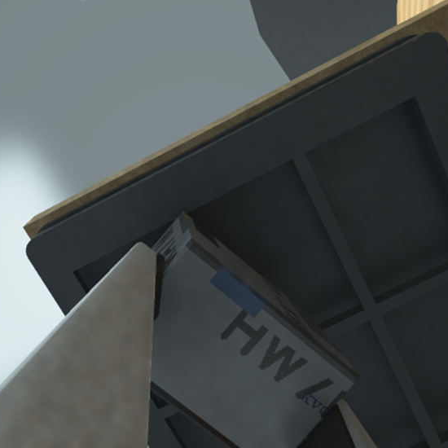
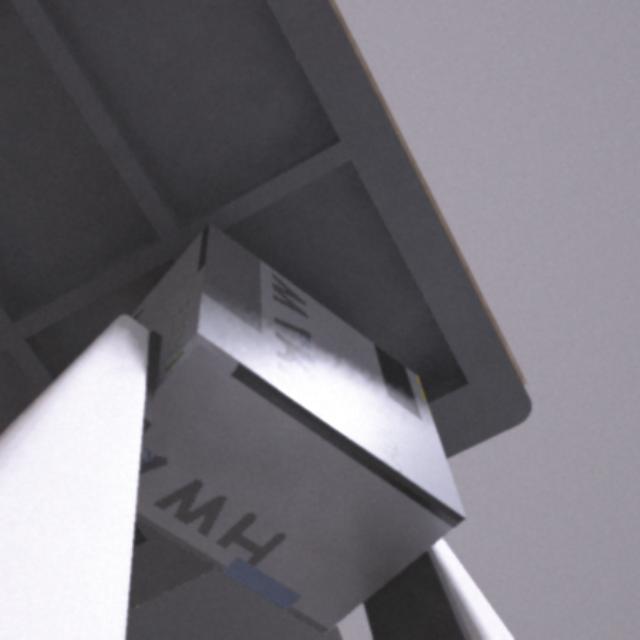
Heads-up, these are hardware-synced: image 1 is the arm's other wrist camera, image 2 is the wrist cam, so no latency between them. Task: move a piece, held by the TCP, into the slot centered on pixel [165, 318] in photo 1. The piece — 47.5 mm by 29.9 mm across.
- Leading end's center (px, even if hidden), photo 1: (213, 306)
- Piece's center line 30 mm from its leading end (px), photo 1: (227, 350)
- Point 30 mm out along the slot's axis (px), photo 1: (162, 376)
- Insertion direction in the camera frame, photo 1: [-0.04, -0.25, 0.97]
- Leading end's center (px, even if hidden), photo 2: (262, 357)
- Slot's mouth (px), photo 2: (334, 318)
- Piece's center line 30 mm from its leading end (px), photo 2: (266, 465)
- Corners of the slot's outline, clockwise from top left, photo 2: (190, 248), (350, 159), (469, 383), (319, 456)
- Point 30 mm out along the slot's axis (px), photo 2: (361, 398)
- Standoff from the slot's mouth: 4 mm
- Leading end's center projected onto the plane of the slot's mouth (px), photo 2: (261, 347)
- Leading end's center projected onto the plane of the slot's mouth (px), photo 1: (212, 300)
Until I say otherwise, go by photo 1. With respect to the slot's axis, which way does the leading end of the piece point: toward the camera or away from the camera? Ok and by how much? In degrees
Away, 6 deg
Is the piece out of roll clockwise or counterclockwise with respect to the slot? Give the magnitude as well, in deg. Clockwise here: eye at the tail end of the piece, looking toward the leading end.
Counterclockwise, 22 deg
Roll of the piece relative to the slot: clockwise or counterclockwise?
Counterclockwise
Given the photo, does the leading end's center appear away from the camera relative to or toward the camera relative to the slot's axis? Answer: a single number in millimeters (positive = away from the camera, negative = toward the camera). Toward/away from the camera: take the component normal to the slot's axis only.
-5
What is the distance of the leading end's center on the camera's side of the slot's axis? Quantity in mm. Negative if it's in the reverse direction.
5
